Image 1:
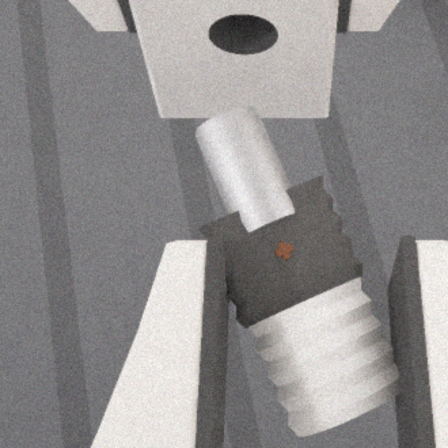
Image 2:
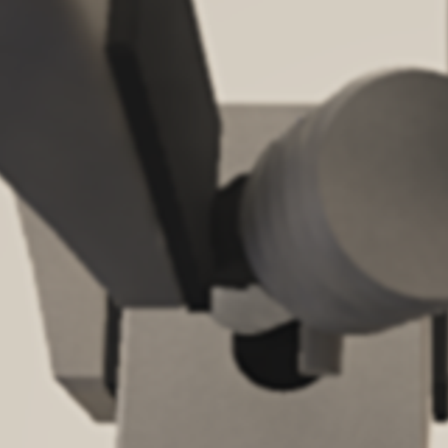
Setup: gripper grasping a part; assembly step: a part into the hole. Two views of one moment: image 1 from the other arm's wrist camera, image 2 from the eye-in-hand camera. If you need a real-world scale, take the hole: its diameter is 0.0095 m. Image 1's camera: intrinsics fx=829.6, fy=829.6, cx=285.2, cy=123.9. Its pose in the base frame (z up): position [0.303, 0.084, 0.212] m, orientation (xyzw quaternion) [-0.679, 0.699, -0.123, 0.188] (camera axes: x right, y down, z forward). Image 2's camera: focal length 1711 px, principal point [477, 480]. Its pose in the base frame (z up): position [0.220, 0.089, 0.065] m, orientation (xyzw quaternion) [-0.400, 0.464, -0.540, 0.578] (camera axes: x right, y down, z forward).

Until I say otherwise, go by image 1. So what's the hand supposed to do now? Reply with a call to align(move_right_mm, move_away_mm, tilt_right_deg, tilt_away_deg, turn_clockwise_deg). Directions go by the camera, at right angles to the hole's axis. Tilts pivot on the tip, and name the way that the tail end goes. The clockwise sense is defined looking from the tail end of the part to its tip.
align(2.0, -0.4, -25, -14, 0)
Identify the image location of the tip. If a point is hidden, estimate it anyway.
[225, 120]
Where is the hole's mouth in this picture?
[243, 35]
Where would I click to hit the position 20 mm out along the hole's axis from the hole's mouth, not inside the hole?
[239, 167]
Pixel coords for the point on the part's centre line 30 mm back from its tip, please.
[321, 341]
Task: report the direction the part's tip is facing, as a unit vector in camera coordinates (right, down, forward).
[-0.40, -0.89, 0.21]
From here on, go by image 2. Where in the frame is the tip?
[243, 280]
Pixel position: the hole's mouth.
[284, 342]
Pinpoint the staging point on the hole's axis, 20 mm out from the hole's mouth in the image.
[258, 240]
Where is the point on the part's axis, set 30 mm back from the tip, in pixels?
[376, 210]
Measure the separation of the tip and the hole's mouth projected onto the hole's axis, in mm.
13 mm
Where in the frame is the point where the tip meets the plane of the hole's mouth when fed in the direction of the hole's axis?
[261, 344]
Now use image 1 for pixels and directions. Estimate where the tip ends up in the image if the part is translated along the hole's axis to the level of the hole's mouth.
[228, 36]
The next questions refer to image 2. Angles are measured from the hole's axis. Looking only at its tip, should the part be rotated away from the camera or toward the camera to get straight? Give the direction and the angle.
Toward the camera, 21.4°
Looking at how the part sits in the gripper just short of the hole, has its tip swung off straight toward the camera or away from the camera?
Its tip has swung 21.4° away from the camera.
